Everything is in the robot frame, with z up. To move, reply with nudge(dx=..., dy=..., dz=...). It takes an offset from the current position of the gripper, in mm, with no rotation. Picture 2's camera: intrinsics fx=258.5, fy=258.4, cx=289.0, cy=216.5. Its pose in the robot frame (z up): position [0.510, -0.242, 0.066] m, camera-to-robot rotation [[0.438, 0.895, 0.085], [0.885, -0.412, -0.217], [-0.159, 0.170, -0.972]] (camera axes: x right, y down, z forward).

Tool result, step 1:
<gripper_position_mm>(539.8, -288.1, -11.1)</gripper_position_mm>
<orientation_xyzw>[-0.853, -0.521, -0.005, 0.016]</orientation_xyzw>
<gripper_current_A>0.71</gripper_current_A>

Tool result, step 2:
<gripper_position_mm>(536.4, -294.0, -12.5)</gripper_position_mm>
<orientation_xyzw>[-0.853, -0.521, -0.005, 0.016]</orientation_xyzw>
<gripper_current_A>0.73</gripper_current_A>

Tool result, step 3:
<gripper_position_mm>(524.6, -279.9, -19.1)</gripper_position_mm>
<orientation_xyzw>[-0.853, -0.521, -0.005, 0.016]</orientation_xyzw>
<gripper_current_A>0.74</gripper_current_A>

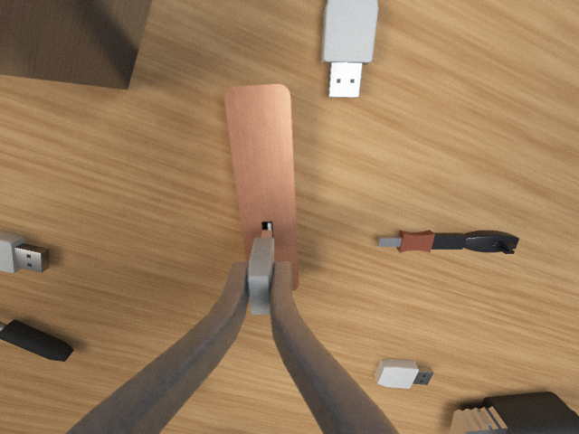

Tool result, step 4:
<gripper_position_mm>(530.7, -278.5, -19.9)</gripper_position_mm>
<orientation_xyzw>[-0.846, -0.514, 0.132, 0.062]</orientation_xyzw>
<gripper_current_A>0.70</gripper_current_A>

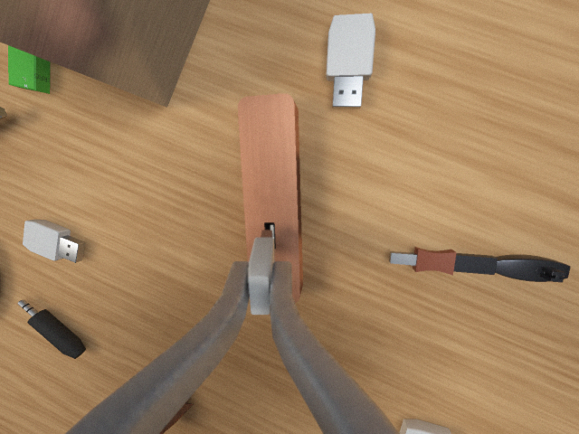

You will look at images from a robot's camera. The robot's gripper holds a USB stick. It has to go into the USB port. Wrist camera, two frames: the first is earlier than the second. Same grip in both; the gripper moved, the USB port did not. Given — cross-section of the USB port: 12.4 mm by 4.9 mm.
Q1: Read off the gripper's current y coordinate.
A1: -278.5

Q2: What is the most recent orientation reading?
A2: [-0.846, -0.514, 0.132, 0.062]

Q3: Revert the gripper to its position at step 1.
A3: nudge(dx=9.1, dy=-9.6, dz=8.8)
